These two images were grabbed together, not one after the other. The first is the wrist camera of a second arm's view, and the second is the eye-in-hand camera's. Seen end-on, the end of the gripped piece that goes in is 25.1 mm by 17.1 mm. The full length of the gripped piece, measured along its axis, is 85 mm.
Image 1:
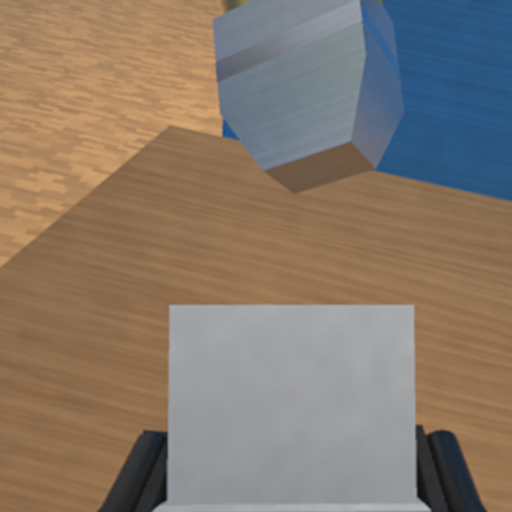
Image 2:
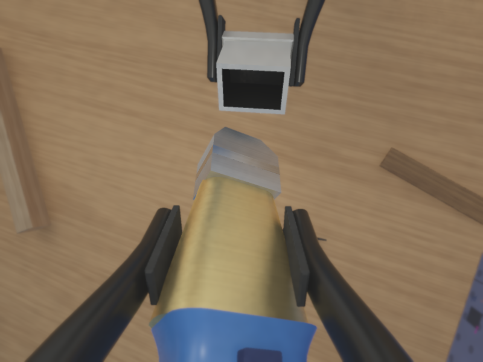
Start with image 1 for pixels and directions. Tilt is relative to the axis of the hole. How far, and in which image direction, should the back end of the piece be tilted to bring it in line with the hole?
5° to the right
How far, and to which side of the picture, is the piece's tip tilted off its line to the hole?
5° to the right
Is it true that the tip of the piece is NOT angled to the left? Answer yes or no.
yes
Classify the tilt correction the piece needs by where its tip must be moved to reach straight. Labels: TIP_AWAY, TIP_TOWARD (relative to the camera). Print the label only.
TIP_AWAY
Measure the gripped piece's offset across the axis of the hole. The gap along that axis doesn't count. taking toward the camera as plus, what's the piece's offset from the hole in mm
-8.9 mm
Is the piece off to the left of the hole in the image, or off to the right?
It's off to the right.
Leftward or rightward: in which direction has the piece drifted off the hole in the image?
Rightward
